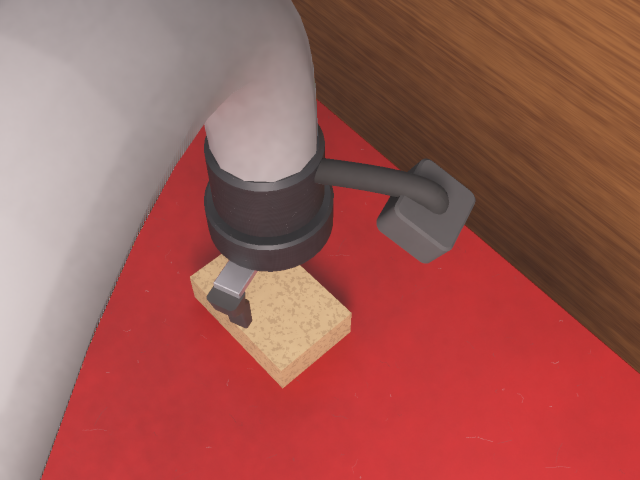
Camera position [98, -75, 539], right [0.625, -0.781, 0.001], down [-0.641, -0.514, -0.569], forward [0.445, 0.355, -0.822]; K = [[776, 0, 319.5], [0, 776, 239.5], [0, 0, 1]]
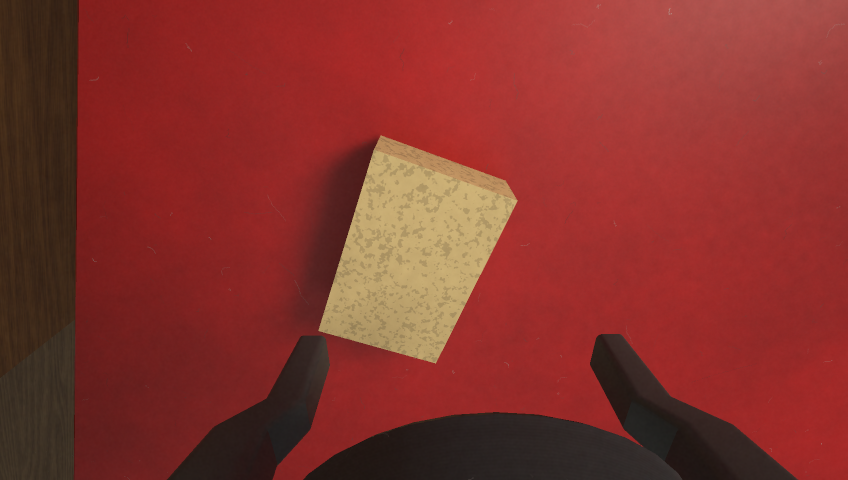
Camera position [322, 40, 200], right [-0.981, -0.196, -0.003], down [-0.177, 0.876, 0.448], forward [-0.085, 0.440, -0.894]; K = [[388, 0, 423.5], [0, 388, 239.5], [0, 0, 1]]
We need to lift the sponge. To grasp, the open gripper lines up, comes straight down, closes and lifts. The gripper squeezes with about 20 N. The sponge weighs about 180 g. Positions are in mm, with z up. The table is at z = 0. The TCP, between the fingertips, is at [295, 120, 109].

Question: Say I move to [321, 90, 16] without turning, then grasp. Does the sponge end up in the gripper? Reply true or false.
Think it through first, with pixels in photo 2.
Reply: Open fingertips: [324, 159] and [492, 158]
Their height above the table: 16 mm
Way in: clear.
The fingers overlap it by 14 mm from their tips.
They meet a corner or a slope.
That's too steep for friction to hold.
Answer: false
